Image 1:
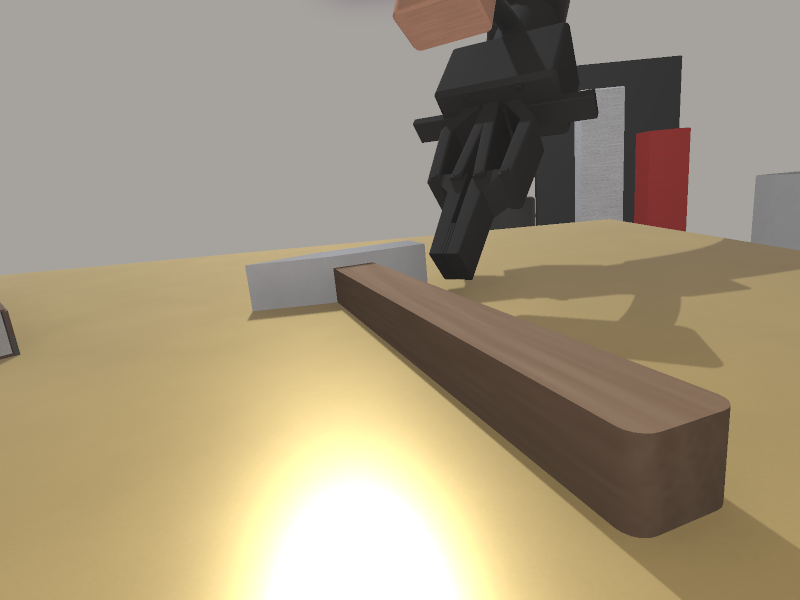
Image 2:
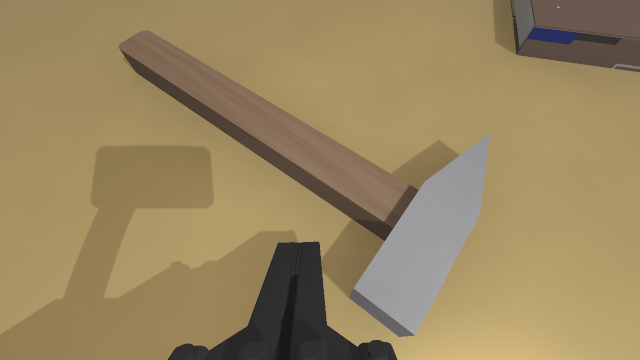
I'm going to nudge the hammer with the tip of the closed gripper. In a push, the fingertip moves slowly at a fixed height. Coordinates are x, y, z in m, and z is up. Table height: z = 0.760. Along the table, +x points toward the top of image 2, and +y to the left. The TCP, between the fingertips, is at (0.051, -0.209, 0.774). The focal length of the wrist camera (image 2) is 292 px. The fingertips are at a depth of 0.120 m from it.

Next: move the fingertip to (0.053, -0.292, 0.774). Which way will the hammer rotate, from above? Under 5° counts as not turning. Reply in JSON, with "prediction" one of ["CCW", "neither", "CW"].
{"prediction": "CCW"}

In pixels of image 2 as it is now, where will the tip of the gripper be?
(500, 261)

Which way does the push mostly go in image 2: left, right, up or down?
right

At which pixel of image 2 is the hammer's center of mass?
(397, 218)

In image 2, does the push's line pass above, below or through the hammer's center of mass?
Below it

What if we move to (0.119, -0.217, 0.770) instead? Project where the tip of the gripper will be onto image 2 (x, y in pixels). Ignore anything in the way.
(320, 139)

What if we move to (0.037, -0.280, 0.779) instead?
(489, 301)

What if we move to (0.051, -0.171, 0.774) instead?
(207, 268)
